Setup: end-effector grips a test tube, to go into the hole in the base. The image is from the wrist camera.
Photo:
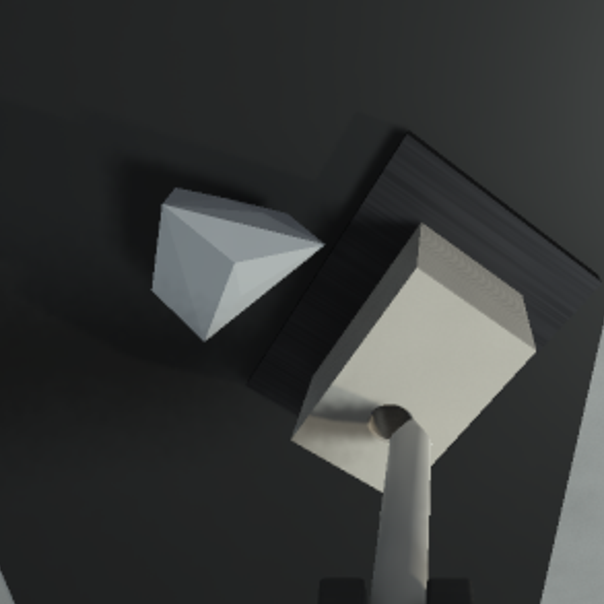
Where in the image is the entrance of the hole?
(390, 423)

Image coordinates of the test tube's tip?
(412, 423)

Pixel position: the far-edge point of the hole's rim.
(389, 440)

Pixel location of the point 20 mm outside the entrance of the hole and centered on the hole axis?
(385, 469)

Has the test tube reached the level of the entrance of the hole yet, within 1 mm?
Yes

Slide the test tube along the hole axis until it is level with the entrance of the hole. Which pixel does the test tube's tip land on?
(412, 423)

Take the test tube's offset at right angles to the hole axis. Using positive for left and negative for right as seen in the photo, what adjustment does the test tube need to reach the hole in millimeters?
+5.5 mm

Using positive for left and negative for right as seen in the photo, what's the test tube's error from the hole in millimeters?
-5.5 mm
